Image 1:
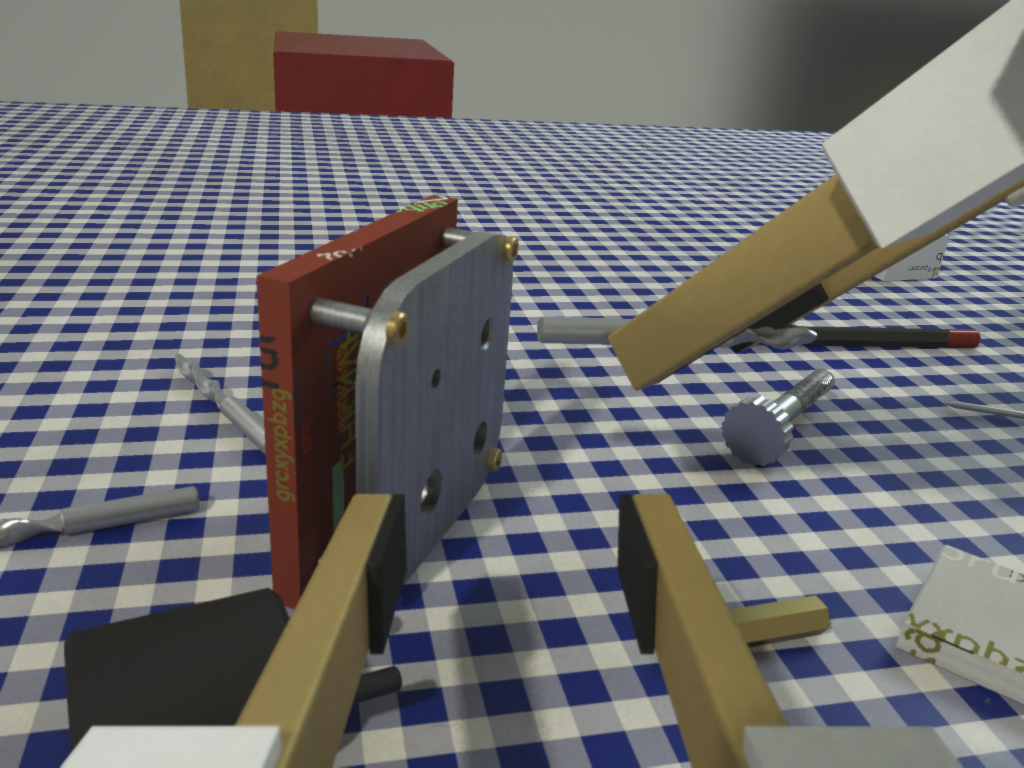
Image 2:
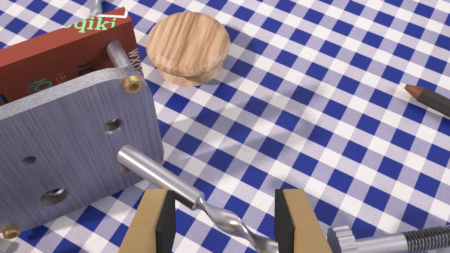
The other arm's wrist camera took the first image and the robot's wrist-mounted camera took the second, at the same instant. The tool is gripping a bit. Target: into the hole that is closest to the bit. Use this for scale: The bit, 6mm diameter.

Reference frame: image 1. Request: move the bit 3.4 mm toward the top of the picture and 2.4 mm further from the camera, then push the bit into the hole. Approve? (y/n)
No. That move goes the wrong way. Tilt the bit's tail end 10° toward the bottom of the picture and 27° nearer to the camera, pivoting on its leading end. Shift the bit 3.4 mm toward the bottom of the picture and 2.4 mm further from the camera. Then guide it straight in.
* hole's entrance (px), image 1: (487, 334)
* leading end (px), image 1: (538, 329)
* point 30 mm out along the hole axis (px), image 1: (611, 360)
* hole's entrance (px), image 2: (113, 126)
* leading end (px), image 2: (122, 152)
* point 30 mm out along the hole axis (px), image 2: (148, 202)
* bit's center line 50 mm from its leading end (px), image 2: (259, 242)
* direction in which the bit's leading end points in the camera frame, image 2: [-0.82, -0.49, 0.29]
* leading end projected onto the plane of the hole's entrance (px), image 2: (108, 120)
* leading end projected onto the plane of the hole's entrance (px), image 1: (486, 318)
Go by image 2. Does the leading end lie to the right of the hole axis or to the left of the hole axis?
left
